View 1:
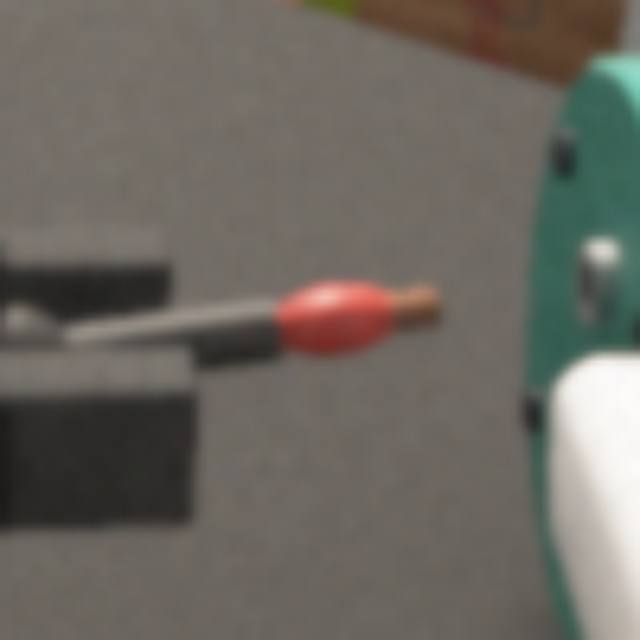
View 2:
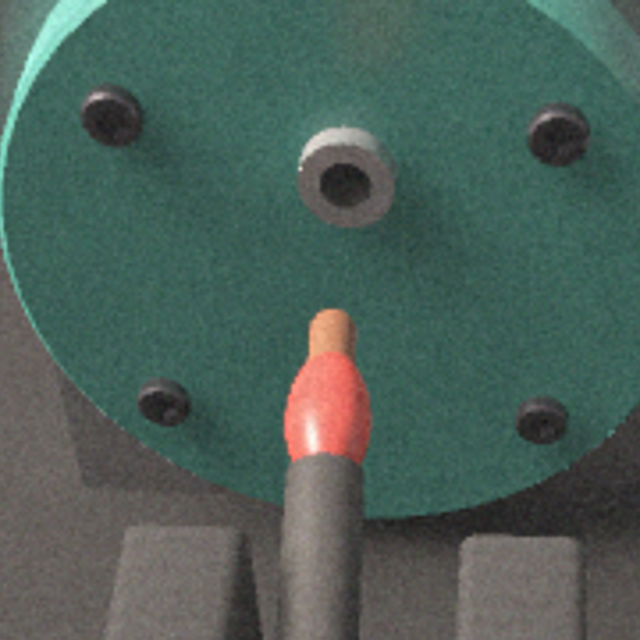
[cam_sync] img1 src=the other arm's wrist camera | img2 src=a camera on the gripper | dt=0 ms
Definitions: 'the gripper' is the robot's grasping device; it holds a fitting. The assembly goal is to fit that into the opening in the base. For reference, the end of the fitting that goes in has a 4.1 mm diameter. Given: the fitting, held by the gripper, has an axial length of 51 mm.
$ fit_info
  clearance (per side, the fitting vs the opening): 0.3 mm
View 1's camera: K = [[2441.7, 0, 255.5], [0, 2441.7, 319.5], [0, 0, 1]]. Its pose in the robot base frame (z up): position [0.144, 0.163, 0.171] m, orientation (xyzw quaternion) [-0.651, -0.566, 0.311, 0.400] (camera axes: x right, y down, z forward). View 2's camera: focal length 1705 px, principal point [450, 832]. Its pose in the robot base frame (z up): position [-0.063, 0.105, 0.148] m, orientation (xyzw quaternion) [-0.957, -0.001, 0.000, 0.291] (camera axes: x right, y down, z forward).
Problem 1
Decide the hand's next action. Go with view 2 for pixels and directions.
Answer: Swing the fitting's tail end 5° to the left and 6° toward the viewer, pivoting on its tip. Shift the fitting 0.9 mm to the left and 2.5 mm toward the viewer. Then push it straight in.
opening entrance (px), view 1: [586, 283]
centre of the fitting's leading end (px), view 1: [438, 308]
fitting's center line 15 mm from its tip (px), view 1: [298, 327]
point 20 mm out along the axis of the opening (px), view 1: [399, 285]
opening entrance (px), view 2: [345, 186]
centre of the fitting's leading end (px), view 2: [333, 323]
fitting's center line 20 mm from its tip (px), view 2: [324, 505]
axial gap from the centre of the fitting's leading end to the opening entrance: 15.7 mm
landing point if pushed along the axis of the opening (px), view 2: [351, 211]
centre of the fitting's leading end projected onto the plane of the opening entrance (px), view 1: [584, 307]
